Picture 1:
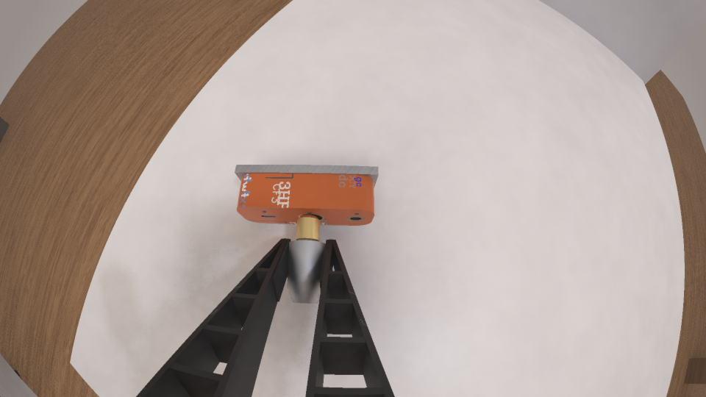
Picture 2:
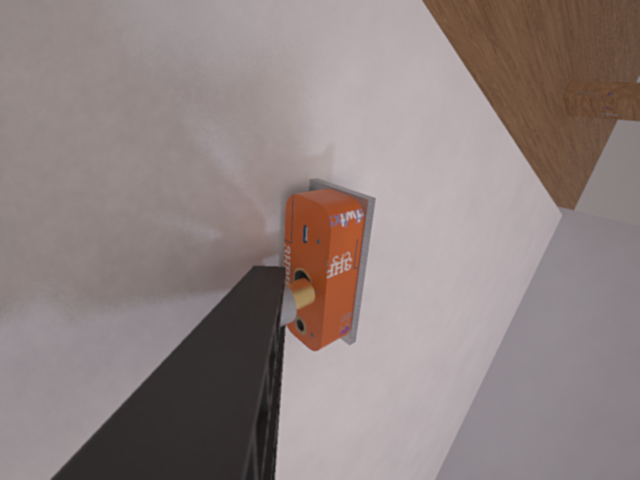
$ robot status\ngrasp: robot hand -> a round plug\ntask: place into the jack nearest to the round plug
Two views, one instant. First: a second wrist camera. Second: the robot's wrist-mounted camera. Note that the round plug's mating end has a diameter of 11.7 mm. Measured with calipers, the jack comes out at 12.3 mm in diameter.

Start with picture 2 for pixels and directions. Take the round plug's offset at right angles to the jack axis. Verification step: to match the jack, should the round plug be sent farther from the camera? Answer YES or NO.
YES
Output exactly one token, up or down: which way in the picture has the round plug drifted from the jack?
down
